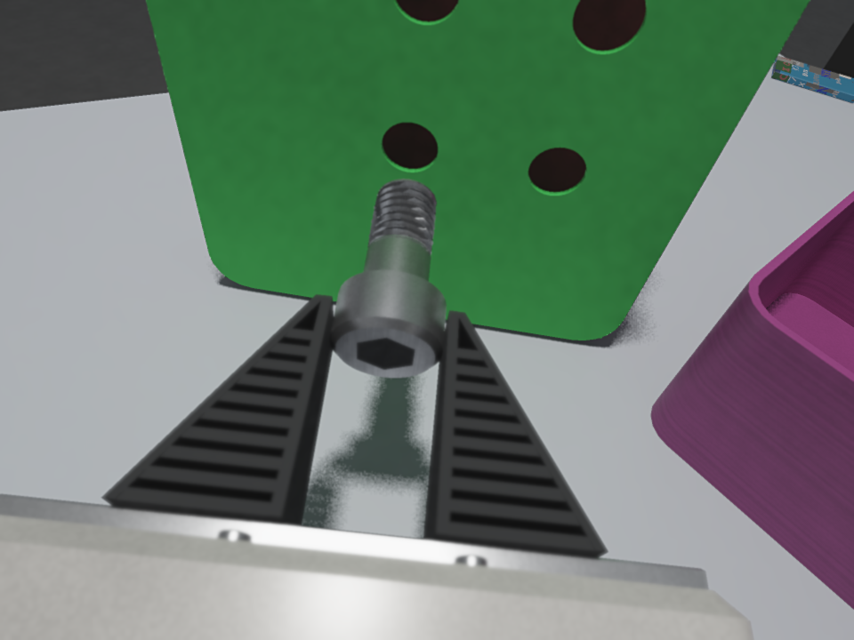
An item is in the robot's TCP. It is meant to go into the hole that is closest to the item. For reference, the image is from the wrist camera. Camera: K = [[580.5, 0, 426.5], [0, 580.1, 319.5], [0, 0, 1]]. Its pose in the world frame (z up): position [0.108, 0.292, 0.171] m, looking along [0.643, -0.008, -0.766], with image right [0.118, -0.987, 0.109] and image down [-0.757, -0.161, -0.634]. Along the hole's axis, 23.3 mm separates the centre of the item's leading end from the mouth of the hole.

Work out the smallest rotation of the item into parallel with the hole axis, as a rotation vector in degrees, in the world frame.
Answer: [0, 7, -3]

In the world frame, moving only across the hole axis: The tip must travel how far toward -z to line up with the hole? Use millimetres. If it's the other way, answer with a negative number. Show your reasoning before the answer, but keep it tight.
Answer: Move to the right ≈ -2.4 mm, along [0.00, -0.99, -0.11]
Move further from the camera ≈ 0.4 mm, along [0.00, 0.11, -0.99]
z: -2.4 × -0.11 + 0.4 × -0.99 = -0.1 mm
So: 0.1

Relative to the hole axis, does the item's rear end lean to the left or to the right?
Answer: right

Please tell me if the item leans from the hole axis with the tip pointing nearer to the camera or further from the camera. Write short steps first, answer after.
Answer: If it were straight, the item would be seen about 39° from end-on
It's seen about 46° from end-on
Its rear end leans 46 - 39 = 7° further from the camera, so its tip points nearer to the camera
So: nearer

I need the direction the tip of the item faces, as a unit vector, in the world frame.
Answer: [0.99, 0.05, 0.12]

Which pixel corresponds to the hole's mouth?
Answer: [409, 148]

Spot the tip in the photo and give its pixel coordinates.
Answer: [406, 199]

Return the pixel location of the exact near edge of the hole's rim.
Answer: [415, 123]

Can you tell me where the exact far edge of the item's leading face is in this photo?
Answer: [401, 218]

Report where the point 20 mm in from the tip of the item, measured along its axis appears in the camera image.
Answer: [398, 259]

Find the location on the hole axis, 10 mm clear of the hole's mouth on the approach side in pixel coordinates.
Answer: [404, 168]

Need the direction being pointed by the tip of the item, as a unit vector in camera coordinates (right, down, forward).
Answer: [0.08, -0.83, 0.54]

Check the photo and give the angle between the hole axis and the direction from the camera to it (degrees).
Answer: 34

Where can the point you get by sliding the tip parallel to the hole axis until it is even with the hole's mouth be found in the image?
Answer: [418, 149]
